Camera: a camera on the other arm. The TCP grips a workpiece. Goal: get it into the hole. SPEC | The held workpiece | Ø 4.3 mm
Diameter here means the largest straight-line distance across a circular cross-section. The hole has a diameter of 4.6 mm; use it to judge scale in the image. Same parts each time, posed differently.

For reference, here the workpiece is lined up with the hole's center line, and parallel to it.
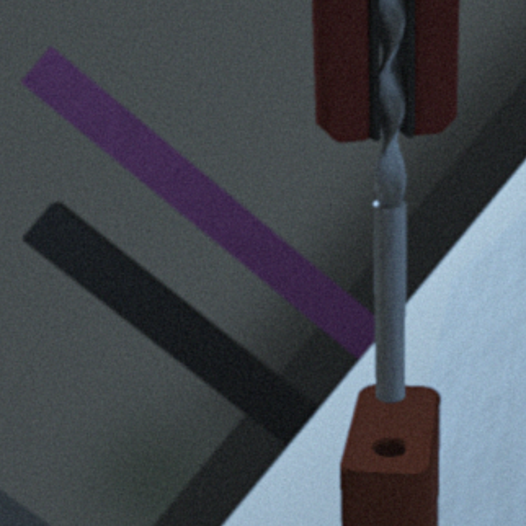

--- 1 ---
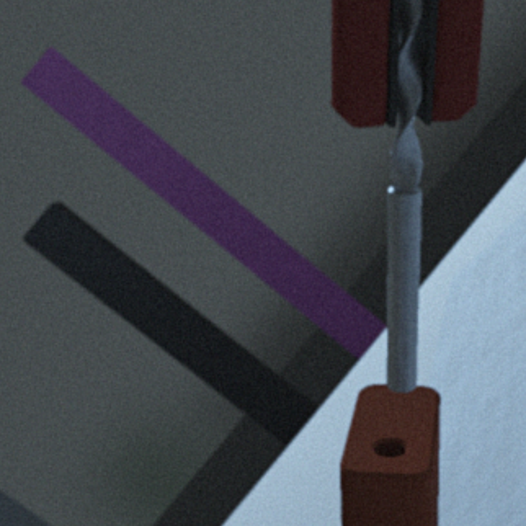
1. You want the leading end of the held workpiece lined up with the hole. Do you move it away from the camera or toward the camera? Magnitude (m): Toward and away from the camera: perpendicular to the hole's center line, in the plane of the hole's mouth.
Away, 0.002 m
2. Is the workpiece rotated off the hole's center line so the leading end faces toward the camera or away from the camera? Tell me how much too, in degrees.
Away, 1 degree
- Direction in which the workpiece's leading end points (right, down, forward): [-0.01, 0.90, 0.43]

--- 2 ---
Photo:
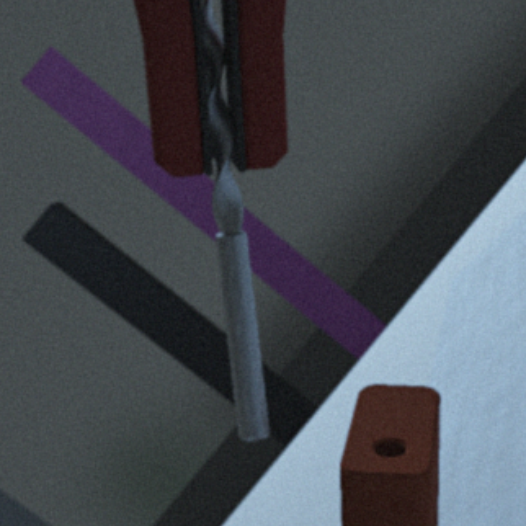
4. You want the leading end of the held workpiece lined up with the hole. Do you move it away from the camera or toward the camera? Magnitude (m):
Away, 0.001 m
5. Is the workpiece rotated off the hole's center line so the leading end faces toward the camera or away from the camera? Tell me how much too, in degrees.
Toward, 16 degrees
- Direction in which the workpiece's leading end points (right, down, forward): [0.09, 0.98, 0.16]

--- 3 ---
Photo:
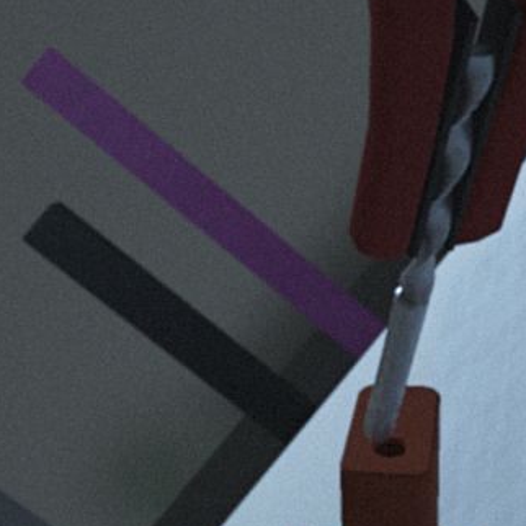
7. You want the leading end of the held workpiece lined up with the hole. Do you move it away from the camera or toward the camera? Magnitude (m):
Away, 0.003 m
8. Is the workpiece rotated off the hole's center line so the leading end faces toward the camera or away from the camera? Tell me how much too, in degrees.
Away, 25 degrees
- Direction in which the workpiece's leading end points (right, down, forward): [-0.16, 0.64, 0.75]

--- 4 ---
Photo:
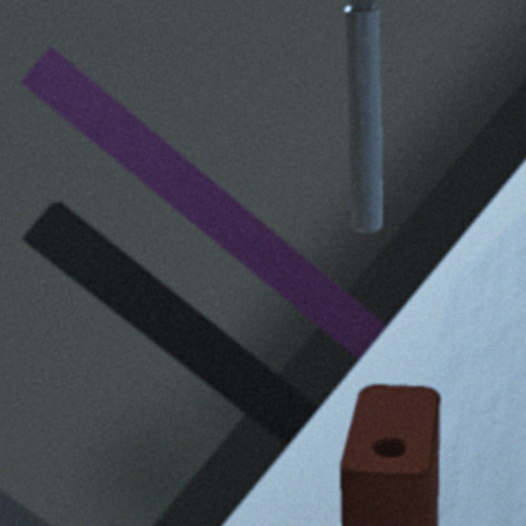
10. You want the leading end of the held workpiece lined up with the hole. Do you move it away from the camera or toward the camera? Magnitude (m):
Toward, 0.003 m
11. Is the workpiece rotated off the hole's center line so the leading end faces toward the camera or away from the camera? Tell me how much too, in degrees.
0 degrees
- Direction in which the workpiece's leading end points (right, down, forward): [0.01, 0.91, 0.41]

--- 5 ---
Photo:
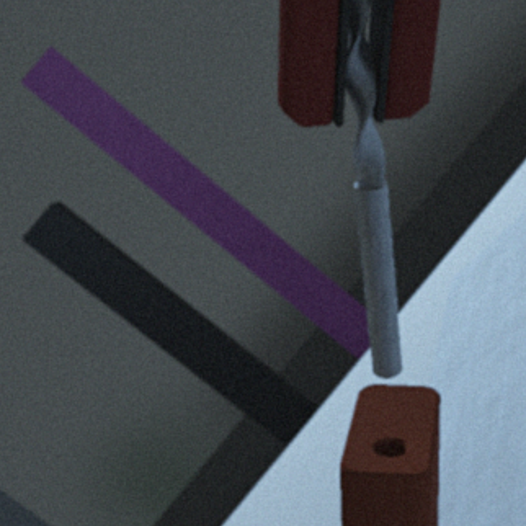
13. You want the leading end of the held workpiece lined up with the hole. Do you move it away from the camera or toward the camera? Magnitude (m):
Toward, 0.001 m
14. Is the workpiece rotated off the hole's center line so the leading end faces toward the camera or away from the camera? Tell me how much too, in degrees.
Away, 6 degrees
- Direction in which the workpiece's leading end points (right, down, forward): [0.07, 0.86, 0.50]

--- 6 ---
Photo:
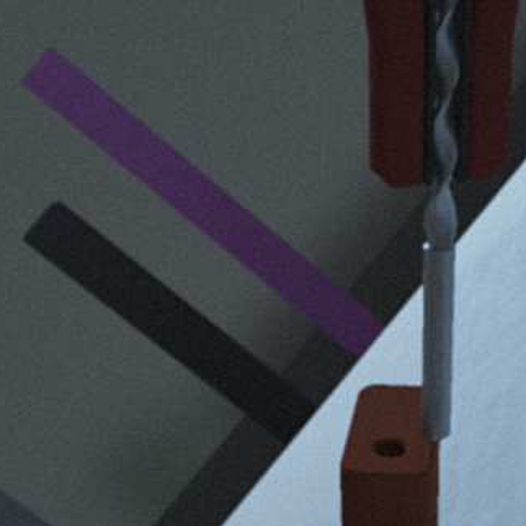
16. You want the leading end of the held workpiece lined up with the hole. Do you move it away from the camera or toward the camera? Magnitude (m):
Away, 0.001 m
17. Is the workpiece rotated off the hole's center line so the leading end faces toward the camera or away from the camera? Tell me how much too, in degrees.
0 degrees
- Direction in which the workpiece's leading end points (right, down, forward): [0.00, 0.91, 0.41]

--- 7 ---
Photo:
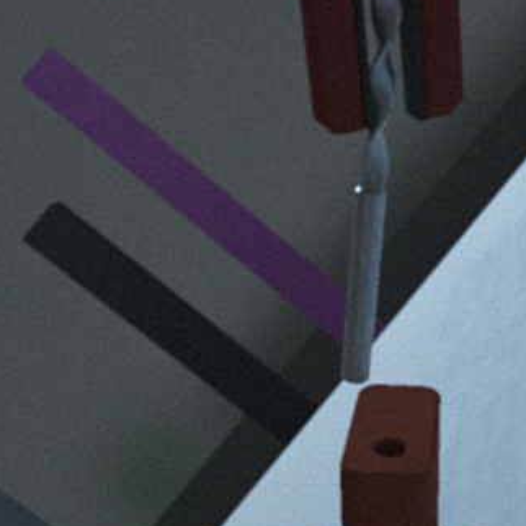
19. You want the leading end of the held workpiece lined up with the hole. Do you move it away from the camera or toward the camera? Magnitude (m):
Toward, 0.007 m
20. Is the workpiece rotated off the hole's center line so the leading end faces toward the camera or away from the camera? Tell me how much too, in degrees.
Toward, 2 degrees
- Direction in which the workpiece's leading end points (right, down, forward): [-0.09, 0.92, 0.37]
